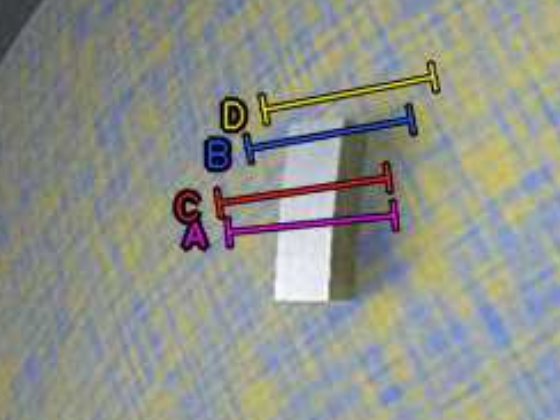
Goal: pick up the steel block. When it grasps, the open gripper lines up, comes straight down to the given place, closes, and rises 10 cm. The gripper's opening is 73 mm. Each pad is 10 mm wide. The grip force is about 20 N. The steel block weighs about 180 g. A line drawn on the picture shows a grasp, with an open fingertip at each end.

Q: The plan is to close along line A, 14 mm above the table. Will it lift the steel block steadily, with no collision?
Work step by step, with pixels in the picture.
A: Open fingertips: [228, 232] and [394, 215]
Way in: clear.
The fingers overlap it by 3 mm from their tips.
Width at the pads: 23 mm
Once gripped, the pads press on it head-on.
Weight: about 180 g
Center of mass: [320, 211], 4 mm horizontally from the middle of where it's gripped
The pads can hold that.
Answer: Yes.
